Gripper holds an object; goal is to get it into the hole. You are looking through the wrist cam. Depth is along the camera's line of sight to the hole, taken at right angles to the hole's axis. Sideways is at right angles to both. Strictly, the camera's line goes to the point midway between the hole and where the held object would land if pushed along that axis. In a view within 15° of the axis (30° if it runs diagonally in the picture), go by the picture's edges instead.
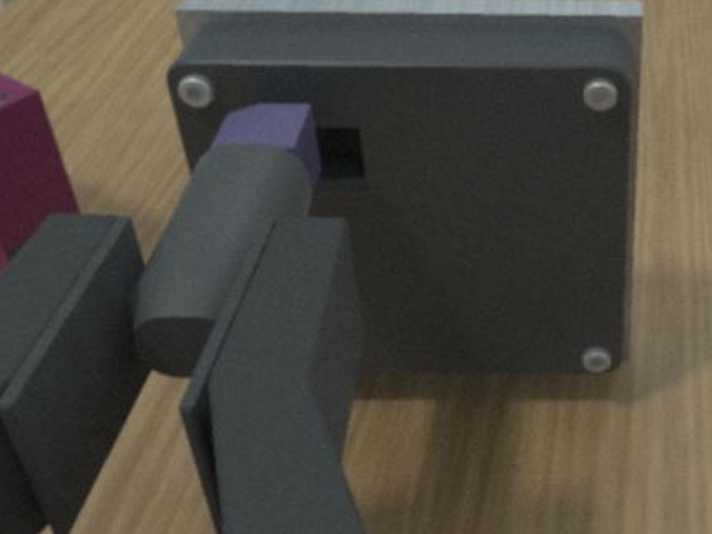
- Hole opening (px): [323, 159]
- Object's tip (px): [274, 135]
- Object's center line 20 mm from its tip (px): [244, 208]
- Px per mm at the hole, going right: 5.7
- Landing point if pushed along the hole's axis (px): [283, 117]

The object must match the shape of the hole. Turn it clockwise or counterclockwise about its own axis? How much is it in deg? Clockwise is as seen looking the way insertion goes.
1° counterclockwise

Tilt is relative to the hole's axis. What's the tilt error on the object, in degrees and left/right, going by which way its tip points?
2° left

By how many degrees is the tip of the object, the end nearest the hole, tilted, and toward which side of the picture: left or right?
2° to the left

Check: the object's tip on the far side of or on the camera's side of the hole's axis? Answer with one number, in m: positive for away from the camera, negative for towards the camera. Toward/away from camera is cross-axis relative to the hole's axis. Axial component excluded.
-0.0056

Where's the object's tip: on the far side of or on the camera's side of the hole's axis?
Camera's side
